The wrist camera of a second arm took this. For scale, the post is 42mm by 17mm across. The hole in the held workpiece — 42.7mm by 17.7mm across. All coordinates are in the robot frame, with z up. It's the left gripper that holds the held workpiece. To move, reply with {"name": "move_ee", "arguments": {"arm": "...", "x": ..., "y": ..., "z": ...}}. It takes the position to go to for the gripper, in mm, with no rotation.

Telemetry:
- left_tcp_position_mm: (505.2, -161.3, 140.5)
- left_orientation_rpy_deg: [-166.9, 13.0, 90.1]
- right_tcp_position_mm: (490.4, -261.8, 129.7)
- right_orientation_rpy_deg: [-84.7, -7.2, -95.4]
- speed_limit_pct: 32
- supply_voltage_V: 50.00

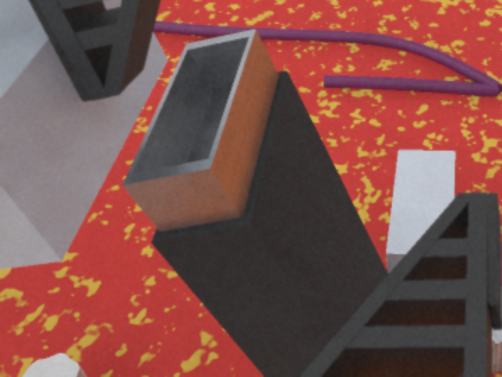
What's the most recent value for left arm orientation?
[-166.9, 13.0, 90.1]

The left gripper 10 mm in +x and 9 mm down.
{"name": "move_ee", "arguments": {"arm": "left", "x": 515.2, "y": -161.3, "z": 131.5}}
